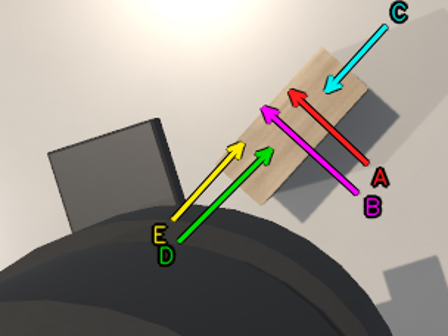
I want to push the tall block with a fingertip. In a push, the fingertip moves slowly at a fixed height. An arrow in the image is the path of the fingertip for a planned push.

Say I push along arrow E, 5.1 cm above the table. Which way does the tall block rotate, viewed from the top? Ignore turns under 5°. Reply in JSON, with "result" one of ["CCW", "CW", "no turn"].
{"result": "CW"}
